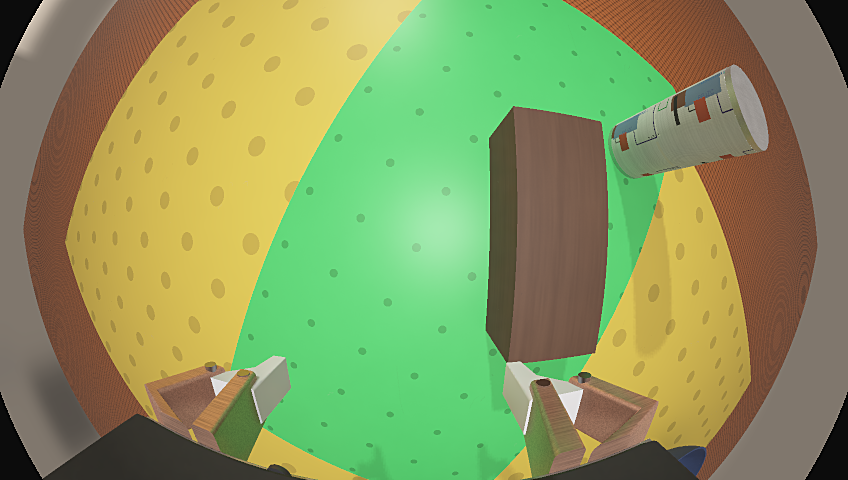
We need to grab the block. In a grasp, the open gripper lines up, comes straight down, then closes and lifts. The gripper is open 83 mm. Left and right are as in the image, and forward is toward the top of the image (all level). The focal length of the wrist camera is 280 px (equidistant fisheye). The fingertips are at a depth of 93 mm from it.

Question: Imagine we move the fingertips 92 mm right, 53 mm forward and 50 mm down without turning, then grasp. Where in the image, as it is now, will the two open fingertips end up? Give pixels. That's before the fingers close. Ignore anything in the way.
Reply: [498, 234] and [621, 235]

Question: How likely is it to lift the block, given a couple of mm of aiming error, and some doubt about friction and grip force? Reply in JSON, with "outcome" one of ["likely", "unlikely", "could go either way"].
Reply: {"outcome": "could go either way"}

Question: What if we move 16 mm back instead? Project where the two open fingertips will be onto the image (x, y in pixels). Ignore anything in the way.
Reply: [294, 405] and [500, 411]

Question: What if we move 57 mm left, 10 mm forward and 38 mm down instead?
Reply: [228, 311] and [366, 324]
